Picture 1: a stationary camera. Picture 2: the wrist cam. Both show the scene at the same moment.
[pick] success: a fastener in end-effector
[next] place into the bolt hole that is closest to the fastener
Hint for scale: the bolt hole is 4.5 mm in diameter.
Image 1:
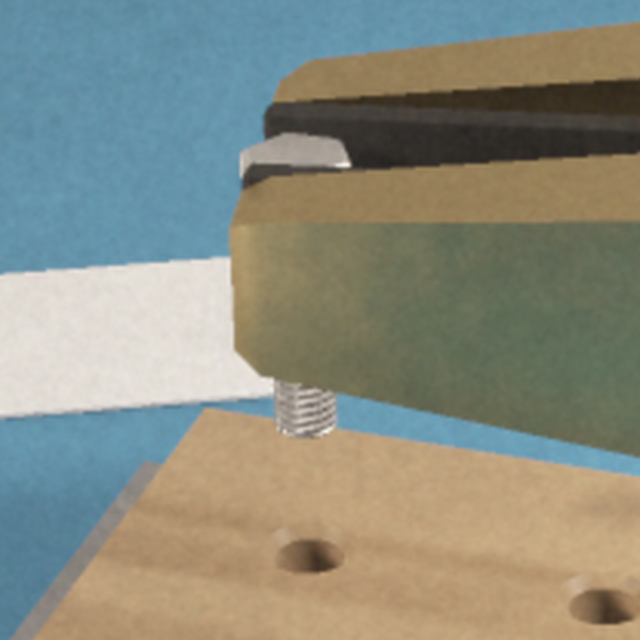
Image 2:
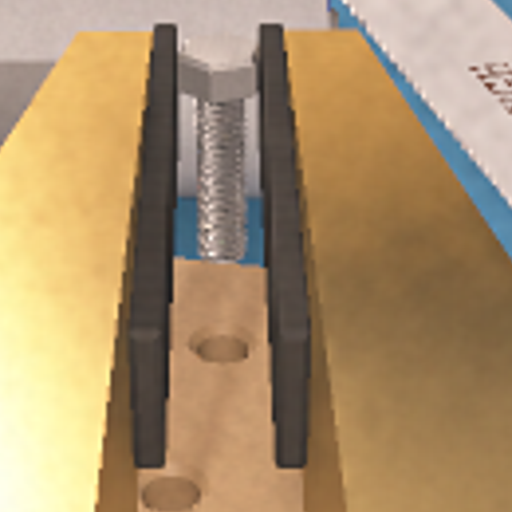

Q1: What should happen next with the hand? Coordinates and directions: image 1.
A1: It's lined up and straight, so slide it straight in.
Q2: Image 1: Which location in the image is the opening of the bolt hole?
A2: [309, 548]
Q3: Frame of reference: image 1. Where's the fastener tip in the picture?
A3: [306, 423]
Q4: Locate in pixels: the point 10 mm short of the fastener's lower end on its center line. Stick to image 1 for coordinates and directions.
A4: [300, 283]
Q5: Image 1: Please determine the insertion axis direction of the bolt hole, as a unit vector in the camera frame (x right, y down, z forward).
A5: [0.01, 0.85, 0.52]
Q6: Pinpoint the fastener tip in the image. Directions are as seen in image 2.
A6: [222, 253]
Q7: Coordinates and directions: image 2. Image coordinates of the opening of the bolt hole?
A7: [222, 343]
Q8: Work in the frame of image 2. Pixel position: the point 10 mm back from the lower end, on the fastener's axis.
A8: [220, 146]
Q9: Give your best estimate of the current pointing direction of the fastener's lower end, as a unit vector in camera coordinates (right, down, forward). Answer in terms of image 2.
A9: [0.01, 0.92, 0.38]
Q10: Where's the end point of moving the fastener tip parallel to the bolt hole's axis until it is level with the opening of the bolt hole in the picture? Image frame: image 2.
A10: [222, 344]
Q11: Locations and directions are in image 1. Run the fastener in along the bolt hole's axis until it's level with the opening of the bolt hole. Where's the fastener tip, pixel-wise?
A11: [310, 548]
